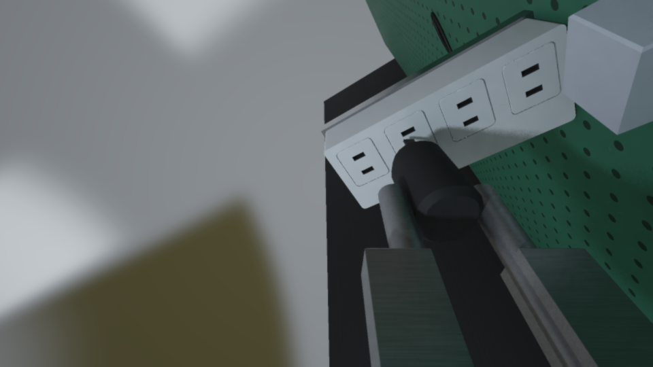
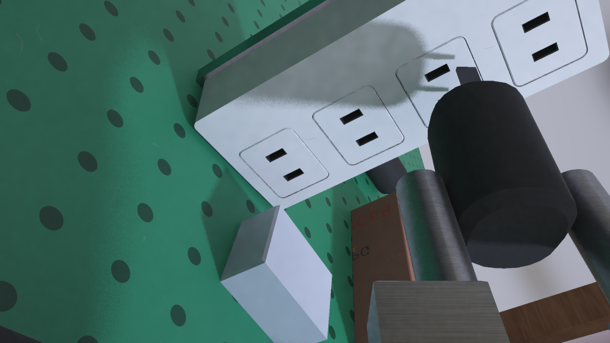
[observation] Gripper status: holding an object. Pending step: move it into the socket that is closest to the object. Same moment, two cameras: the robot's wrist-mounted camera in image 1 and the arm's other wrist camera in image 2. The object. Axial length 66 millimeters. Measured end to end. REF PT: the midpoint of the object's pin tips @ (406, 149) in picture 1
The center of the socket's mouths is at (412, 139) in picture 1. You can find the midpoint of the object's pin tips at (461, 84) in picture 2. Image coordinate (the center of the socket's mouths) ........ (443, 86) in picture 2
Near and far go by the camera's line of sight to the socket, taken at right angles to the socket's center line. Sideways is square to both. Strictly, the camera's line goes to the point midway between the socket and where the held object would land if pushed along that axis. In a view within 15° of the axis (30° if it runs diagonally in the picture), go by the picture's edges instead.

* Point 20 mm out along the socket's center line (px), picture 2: (459, 119)

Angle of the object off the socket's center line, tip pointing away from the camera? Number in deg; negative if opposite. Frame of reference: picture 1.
+0.3

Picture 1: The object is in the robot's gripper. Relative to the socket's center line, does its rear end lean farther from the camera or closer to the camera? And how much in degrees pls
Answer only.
Closer, 0.3 degrees
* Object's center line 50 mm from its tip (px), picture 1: (436, 197)
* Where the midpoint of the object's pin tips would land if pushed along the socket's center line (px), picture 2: (456, 76)
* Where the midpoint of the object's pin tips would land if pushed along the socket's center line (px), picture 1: (404, 145)

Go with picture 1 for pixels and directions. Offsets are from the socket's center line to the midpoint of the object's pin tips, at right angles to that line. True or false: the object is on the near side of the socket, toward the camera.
False

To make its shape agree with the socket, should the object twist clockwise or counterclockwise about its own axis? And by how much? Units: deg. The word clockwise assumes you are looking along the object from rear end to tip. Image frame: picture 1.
Counterclockwise, 32.1 degrees

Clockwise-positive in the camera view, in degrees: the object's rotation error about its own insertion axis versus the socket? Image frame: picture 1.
32.1°
